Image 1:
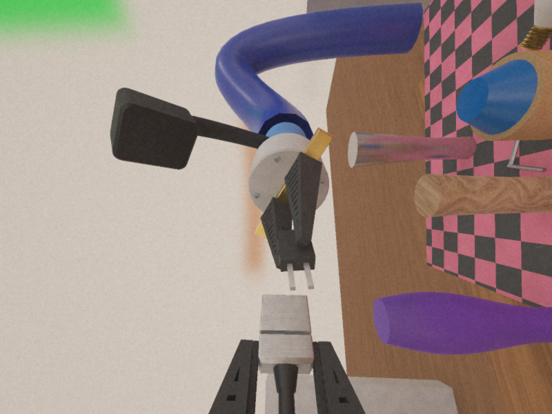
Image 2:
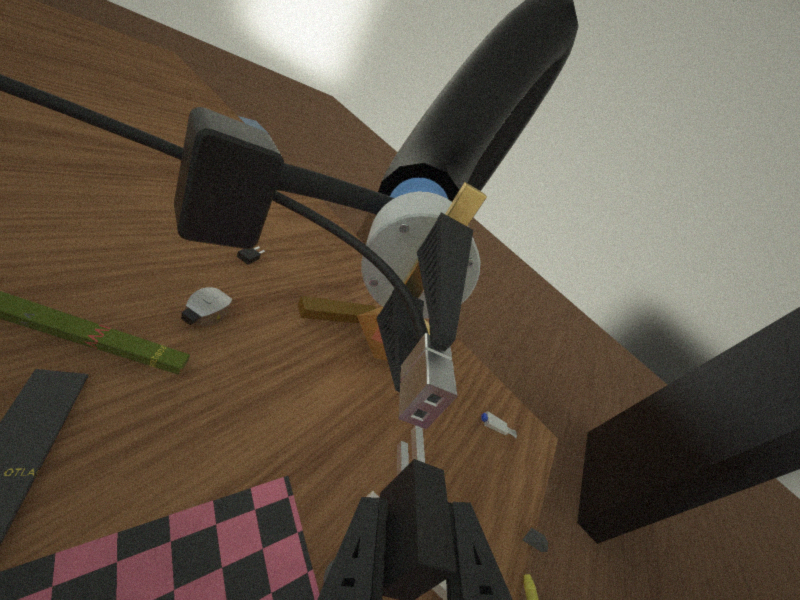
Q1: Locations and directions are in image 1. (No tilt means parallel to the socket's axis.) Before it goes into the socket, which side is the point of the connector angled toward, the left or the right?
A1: It's angled toward the right.

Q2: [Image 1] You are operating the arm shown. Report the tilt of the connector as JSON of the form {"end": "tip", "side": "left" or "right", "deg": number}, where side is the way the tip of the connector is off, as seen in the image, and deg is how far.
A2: {"end": "tip", "side": "right", "deg": 4}

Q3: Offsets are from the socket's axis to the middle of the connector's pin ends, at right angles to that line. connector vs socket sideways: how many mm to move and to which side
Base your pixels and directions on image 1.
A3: 7.9 mm, left

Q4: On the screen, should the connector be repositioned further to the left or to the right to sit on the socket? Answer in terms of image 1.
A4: It should be repositioned further to the left.

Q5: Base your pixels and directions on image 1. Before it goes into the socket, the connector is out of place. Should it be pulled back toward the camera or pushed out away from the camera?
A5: Pushed out
